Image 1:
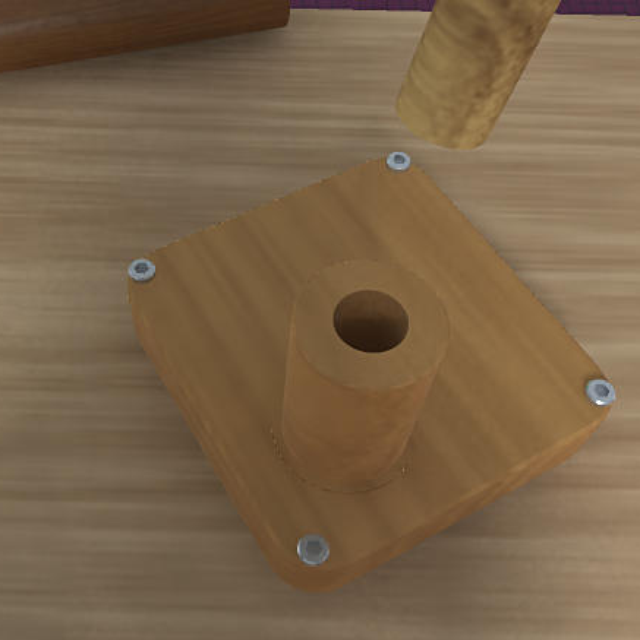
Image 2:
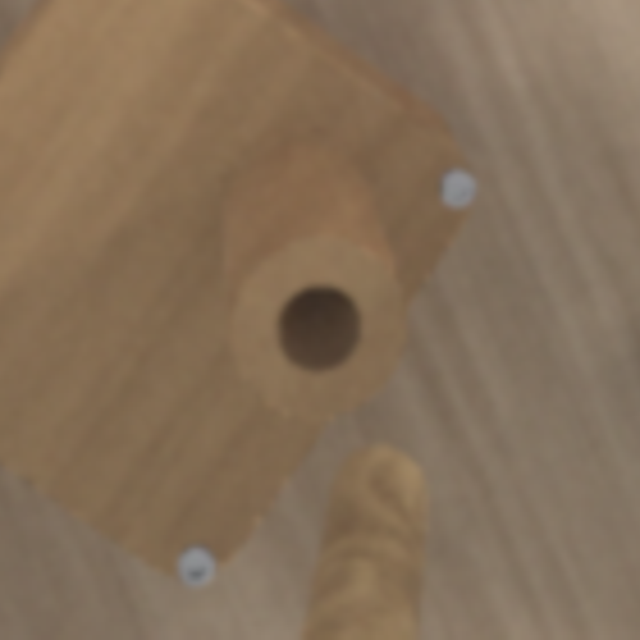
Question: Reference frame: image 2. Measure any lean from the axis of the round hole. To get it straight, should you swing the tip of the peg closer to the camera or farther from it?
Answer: closer

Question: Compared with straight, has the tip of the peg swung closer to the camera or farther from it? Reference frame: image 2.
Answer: farther

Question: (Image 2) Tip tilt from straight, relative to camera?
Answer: 10° away from the camera.

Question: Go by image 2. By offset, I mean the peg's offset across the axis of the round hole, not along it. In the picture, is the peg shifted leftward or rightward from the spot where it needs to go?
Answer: It's shifted rightward.

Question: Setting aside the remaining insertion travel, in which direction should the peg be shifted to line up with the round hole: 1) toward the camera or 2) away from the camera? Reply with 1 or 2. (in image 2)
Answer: 2

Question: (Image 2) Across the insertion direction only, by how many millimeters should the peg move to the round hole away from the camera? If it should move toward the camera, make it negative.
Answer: +2.1 mm

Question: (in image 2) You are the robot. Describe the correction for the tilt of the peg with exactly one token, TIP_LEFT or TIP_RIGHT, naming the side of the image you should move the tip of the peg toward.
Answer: TIP_LEFT

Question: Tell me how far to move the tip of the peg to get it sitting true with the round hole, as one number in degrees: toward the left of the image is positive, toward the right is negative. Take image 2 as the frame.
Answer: 9°

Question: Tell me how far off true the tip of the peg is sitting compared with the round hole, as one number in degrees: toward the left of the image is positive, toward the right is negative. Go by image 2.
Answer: -9°
